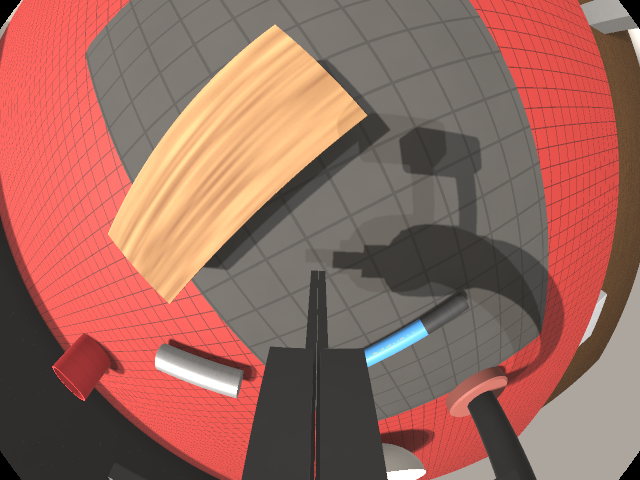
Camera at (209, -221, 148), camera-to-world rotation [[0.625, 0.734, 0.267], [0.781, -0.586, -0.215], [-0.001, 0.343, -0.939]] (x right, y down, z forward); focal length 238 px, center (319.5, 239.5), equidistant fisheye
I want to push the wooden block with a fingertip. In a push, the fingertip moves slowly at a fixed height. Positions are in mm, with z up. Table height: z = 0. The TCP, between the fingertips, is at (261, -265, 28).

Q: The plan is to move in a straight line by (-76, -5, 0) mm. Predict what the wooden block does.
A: It slides along with almost no turn.

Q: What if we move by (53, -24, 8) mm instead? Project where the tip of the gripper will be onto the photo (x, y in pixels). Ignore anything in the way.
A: (339, 356)

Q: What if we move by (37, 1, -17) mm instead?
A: (352, 301)

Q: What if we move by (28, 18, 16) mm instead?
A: (374, 310)

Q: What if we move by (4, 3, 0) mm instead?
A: (325, 281)
